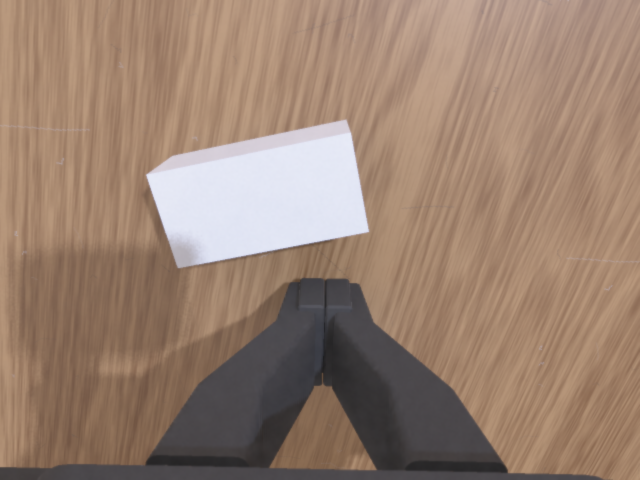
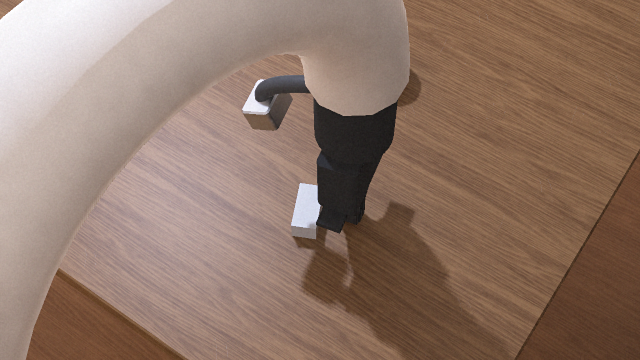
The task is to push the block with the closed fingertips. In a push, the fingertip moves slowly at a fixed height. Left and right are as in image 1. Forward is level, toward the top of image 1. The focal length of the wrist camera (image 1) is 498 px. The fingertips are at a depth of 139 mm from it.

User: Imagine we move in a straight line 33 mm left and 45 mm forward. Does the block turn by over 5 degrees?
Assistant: Yes.
